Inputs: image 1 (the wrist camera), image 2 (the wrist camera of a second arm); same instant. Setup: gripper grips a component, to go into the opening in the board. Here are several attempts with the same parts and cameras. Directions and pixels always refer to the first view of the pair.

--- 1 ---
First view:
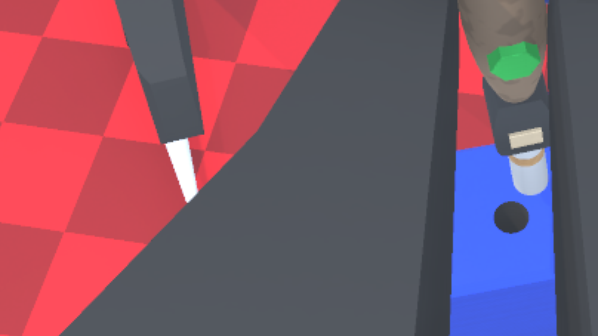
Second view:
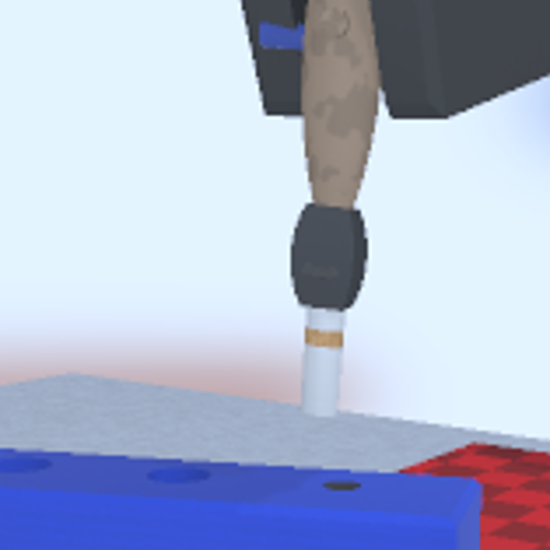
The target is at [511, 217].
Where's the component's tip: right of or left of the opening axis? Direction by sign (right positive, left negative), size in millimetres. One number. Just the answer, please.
+3
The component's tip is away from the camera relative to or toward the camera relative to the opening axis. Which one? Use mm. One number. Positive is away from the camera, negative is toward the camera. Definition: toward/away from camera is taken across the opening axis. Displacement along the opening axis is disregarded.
+1
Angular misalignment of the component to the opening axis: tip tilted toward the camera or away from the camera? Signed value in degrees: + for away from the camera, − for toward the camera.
+2
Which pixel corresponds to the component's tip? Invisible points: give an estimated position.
[530, 179]
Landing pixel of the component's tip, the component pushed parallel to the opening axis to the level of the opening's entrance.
[530, 212]
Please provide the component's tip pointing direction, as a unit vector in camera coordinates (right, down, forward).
[0.09, 0.56, 0.82]

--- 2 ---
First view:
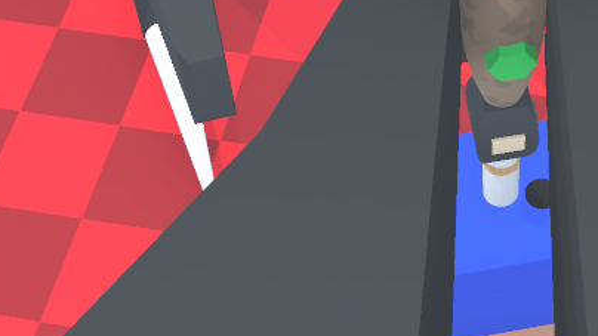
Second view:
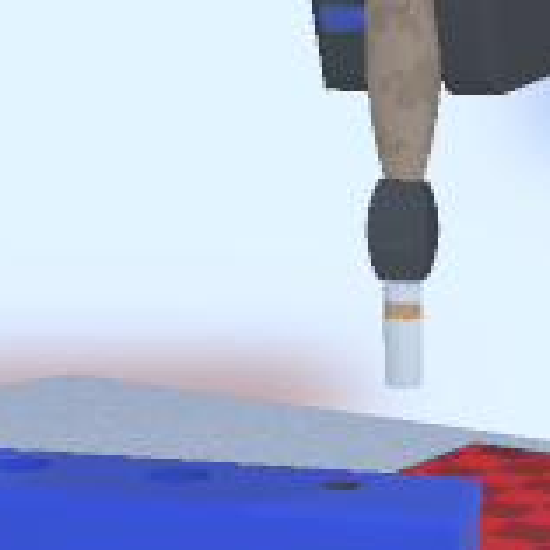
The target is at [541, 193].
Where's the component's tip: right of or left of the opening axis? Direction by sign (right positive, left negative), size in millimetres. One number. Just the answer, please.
-6
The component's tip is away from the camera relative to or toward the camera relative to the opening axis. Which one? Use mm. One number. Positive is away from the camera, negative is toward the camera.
-6
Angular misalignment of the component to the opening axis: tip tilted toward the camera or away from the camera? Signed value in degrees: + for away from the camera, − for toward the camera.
+1
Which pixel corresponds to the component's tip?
[500, 191]
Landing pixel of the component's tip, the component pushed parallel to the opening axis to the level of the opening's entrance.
[501, 234]
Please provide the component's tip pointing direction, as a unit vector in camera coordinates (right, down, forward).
[-0.01, 0.60, 0.80]

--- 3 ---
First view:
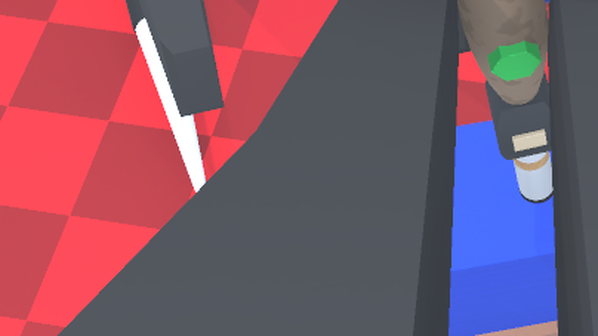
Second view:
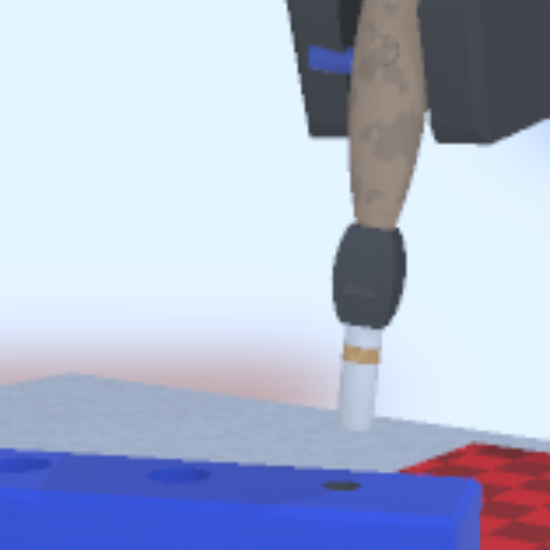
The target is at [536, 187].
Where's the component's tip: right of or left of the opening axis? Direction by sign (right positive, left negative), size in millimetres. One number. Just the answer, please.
0
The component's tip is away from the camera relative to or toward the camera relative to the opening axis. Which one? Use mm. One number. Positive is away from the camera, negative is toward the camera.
-3
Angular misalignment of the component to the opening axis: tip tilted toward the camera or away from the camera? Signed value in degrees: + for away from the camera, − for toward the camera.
+2
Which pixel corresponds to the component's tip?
[536, 184]
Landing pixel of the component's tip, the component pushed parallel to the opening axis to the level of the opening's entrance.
[535, 210]
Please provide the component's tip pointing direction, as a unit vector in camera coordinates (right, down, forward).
[0.11, 0.58, 0.81]

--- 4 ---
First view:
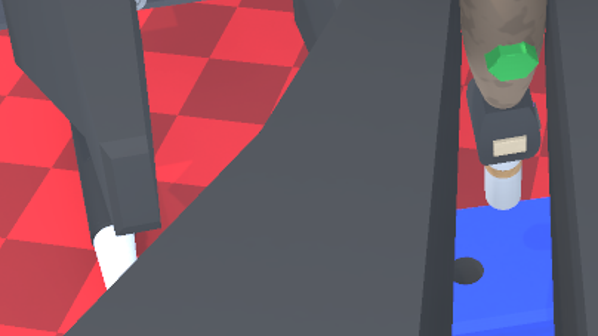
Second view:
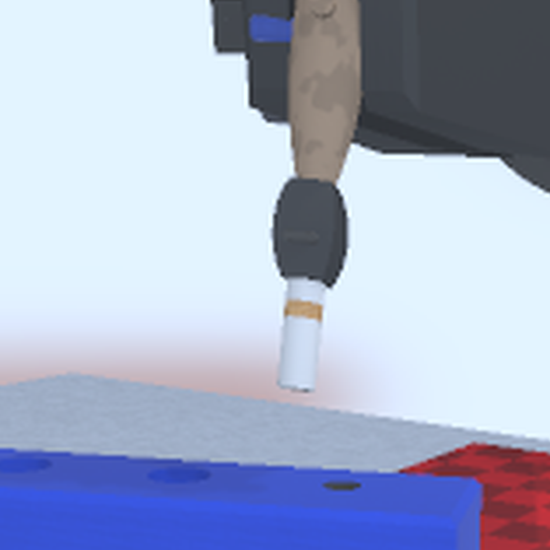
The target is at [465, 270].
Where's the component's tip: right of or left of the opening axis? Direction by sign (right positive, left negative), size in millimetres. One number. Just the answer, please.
+5
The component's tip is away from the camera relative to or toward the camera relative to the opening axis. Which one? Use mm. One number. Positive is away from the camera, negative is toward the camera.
+2
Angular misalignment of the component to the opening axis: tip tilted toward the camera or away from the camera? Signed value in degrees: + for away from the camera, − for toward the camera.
+16
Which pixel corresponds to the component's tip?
[503, 194]
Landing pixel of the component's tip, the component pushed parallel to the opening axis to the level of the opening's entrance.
[503, 258]
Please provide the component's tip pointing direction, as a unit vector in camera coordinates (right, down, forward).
[0.00, 0.61, 0.79]
